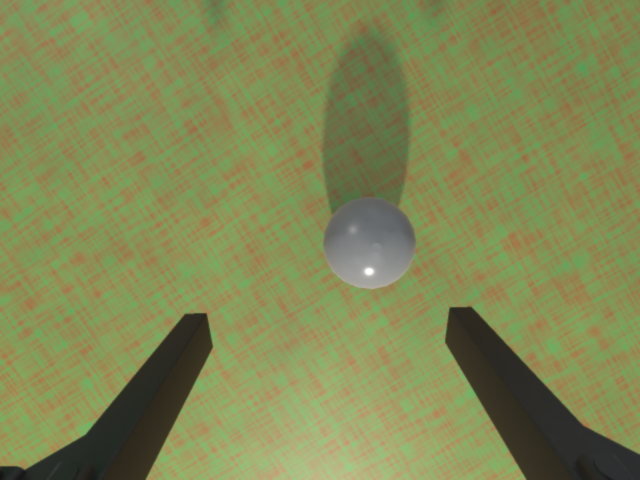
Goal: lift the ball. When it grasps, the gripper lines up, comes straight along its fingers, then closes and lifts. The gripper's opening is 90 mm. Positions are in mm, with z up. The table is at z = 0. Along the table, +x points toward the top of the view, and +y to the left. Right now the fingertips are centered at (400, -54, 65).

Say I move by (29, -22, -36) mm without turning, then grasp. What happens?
It's held firmly, and lifts cleanly.

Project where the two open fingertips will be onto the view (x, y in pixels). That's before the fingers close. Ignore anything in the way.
(280, 246) and (463, 241)

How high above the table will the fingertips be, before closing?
29 mm

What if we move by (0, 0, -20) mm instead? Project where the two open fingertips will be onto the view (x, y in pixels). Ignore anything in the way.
(226, 313) and (428, 309)

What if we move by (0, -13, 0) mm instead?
(243, 331) and (480, 325)
